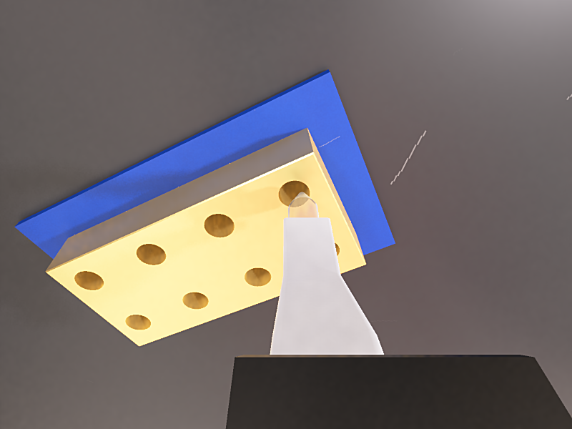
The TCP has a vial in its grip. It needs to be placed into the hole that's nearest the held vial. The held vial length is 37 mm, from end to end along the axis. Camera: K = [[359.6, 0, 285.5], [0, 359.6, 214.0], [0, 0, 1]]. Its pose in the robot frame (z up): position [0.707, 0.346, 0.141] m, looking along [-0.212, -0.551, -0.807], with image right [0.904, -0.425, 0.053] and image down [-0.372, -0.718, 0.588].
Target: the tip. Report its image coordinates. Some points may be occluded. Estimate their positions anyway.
[302, 195]
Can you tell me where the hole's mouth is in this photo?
[294, 194]
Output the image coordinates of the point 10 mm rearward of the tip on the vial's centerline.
[303, 210]
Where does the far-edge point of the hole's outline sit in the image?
[296, 207]
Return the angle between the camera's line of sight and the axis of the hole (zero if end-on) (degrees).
33 deg
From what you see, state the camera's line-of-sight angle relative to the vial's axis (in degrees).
33 deg
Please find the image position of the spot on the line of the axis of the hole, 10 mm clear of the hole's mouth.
[296, 209]
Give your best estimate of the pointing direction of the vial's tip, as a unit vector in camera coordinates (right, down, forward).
[0.00, -0.59, 0.81]
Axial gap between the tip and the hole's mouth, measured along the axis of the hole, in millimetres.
3.1 mm
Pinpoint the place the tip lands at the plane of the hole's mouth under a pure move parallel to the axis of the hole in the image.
[301, 190]
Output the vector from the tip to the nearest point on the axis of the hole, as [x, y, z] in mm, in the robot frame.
[-3.1, -0.3, 0.0]
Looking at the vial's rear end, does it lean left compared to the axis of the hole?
Yes
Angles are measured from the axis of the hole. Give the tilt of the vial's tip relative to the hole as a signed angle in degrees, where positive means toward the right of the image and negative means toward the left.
+3°
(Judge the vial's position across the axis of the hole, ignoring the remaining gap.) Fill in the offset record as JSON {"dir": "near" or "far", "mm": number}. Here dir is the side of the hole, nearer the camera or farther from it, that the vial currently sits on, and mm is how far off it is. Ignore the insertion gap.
{"dir": "near", "mm": 1.2}
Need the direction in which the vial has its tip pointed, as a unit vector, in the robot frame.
[0.05, -0.02, -1.00]
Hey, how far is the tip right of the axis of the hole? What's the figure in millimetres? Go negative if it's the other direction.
+2.8
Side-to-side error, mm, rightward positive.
2.8 mm
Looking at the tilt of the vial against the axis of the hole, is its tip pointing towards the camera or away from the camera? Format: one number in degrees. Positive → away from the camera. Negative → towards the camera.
0
